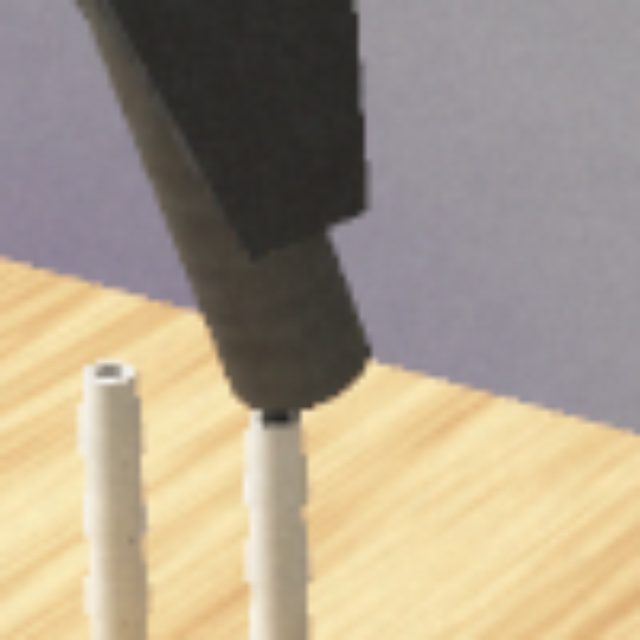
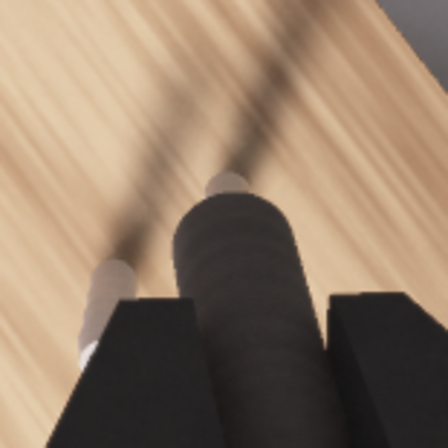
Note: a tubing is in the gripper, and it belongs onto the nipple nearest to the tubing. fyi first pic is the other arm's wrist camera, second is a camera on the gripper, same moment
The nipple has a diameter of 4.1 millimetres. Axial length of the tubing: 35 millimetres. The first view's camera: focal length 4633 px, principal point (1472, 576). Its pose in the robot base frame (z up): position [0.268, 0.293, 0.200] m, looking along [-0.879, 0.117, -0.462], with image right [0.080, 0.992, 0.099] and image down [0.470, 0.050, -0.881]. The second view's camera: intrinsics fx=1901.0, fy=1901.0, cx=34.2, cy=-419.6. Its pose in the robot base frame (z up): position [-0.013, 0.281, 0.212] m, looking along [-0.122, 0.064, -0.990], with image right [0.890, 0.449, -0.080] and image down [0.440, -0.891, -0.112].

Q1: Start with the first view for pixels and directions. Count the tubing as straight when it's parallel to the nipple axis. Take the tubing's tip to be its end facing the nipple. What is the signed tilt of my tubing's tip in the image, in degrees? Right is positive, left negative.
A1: 15°
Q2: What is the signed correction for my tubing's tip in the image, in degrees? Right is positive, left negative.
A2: -15°
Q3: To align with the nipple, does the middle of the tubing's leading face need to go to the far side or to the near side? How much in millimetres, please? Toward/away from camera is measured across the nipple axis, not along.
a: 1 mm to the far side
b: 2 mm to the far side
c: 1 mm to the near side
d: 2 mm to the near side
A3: c
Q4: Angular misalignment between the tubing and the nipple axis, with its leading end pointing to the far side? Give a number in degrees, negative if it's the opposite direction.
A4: 11
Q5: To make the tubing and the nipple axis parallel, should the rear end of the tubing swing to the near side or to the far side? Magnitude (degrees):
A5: far side, 11°
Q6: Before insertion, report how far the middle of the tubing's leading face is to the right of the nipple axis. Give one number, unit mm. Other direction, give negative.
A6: 2
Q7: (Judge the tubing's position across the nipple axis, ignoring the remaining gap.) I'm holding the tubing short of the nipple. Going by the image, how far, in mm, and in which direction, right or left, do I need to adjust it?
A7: 2 mm, left
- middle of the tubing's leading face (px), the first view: (301, 370)
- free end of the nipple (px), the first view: (275, 418)
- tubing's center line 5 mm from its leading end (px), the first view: (277, 307)
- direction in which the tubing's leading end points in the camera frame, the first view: [0.12, 0.74, 0.66]
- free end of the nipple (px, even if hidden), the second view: (234, 261)
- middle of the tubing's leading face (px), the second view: (232, 245)
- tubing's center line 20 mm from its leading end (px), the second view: (272, 424)
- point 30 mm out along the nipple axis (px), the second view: (247, 389)
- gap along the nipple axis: 3 mm
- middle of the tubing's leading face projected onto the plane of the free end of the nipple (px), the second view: (231, 236)
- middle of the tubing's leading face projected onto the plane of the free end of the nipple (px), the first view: (302, 413)
